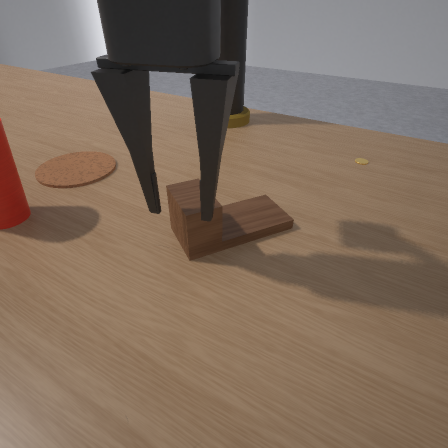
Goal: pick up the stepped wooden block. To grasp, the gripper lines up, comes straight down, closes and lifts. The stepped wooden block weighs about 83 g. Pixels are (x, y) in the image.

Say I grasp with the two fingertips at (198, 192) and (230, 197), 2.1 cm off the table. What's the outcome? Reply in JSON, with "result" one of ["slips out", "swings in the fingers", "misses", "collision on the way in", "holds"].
{"result": "misses"}
